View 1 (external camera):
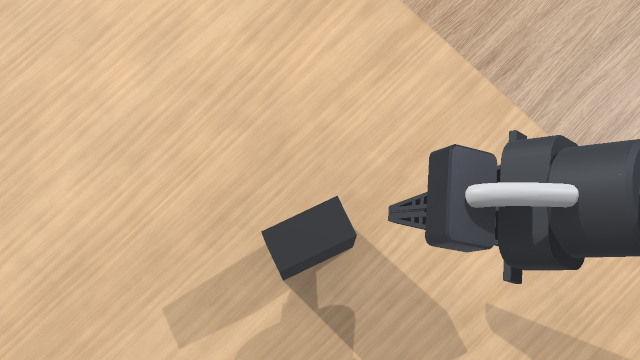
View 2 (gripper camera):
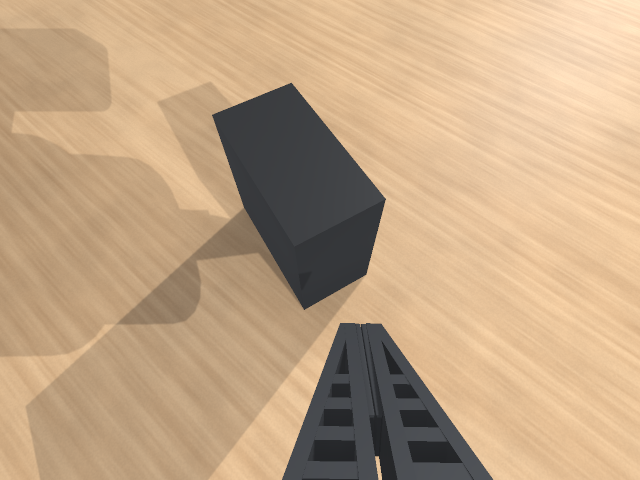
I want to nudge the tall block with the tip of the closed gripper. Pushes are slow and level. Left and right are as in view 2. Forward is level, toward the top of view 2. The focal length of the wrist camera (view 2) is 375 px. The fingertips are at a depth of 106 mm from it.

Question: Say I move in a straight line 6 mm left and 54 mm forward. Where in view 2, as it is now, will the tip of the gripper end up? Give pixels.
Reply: (335, 184)

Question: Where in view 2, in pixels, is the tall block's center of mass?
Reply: (298, 204)

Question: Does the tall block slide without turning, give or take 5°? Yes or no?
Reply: No

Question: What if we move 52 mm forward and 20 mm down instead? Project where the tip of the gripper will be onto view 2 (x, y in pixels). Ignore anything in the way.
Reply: (349, 219)

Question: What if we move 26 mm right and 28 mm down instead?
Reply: (429, 358)

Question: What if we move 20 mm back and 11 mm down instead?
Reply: (360, 421)

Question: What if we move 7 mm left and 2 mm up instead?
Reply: (335, 338)

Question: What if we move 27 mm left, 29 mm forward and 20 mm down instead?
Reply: (277, 273)

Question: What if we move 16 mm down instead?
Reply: (355, 351)
